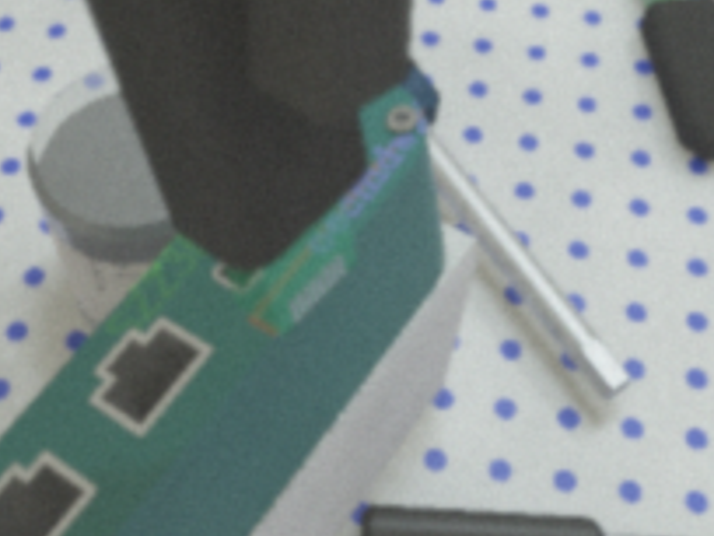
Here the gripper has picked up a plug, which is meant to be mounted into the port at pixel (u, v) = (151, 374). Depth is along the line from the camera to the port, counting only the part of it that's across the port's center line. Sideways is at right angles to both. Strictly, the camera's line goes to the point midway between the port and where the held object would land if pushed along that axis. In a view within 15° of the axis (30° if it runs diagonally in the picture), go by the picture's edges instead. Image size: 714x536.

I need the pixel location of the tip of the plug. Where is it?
[298, 285]

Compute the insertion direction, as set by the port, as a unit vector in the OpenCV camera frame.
[0.17, 0.61, 0.77]

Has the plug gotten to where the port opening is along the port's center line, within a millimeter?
No

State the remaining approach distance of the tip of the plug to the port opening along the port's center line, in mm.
27 mm

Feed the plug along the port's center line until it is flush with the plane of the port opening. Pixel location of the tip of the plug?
[337, 400]

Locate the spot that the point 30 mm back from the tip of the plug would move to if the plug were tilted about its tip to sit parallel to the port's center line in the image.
[235, 101]

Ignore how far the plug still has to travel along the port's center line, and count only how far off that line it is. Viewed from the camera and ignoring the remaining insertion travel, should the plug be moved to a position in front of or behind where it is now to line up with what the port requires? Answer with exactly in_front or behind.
behind

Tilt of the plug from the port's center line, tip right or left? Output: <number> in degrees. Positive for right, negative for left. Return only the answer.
-2.1

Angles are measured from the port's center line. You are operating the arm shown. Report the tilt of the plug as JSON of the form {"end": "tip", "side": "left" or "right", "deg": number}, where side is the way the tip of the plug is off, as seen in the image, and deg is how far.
{"end": "tip", "side": "left", "deg": 2.1}

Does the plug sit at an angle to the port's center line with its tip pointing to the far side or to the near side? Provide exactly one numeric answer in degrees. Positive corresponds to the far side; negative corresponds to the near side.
-3.8

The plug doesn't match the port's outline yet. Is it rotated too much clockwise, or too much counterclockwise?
It's rotated too much clockwise.

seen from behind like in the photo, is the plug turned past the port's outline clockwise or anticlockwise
clockwise
